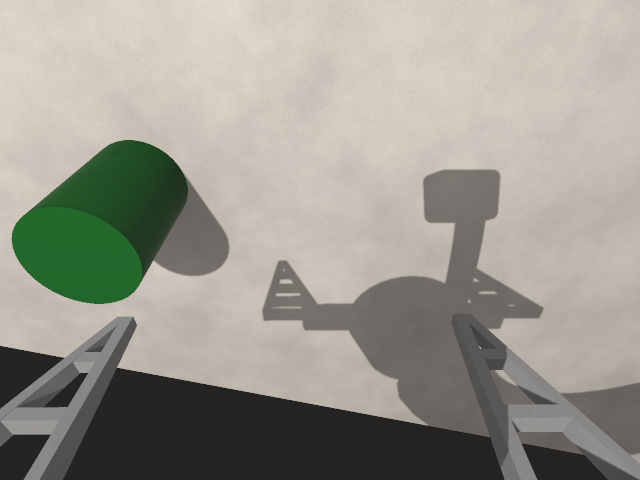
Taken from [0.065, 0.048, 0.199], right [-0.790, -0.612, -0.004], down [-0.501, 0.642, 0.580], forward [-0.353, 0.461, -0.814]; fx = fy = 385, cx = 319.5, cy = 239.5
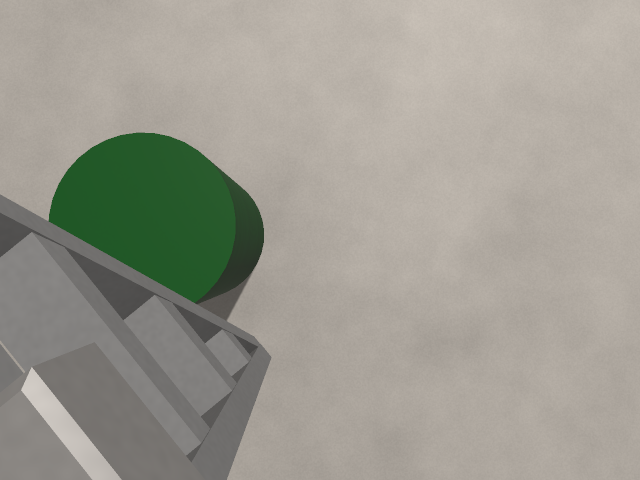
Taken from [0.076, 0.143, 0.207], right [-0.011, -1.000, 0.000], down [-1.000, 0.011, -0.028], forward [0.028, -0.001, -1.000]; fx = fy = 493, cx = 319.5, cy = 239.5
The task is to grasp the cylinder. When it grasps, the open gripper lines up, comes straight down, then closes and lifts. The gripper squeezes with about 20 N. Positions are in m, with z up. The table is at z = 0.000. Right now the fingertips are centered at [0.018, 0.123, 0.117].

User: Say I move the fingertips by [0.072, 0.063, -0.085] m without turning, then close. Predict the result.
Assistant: It's held firmly, and lifts cleanly.
